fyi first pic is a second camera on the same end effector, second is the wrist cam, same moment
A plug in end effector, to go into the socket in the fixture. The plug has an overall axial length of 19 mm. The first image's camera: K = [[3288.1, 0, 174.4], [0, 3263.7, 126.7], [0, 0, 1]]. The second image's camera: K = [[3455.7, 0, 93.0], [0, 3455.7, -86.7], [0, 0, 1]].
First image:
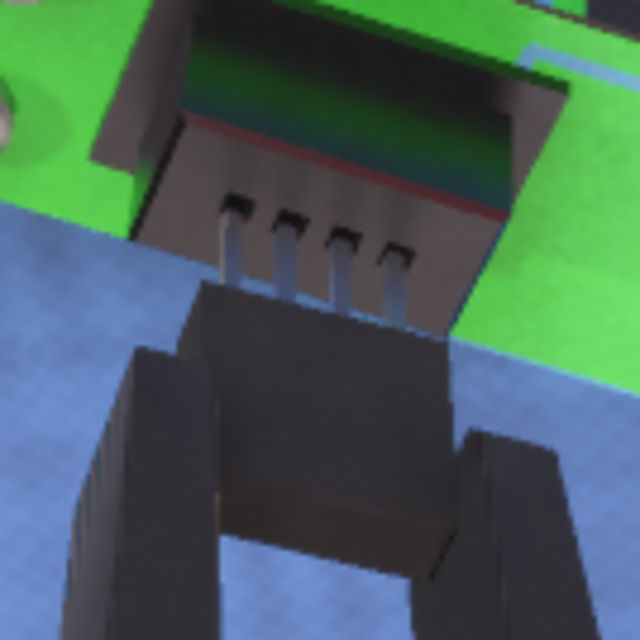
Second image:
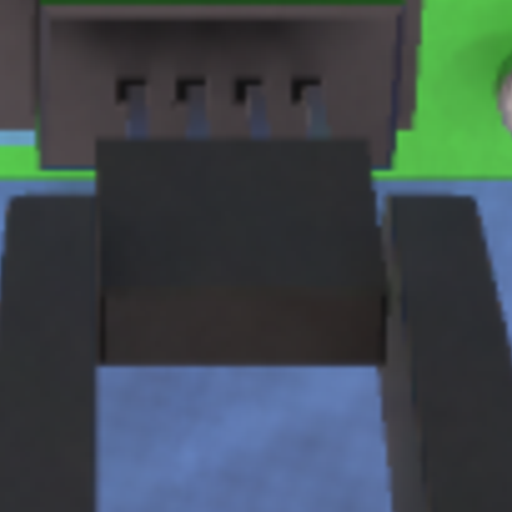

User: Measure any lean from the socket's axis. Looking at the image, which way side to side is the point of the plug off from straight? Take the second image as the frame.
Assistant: Right
